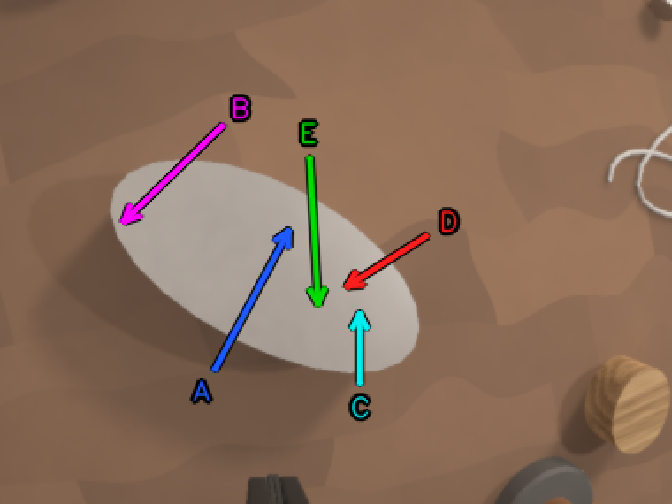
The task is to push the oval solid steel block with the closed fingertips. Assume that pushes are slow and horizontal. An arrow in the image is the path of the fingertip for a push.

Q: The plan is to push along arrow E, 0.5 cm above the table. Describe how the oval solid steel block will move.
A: It slides, and turns clockwise by about 35° (seen from above).
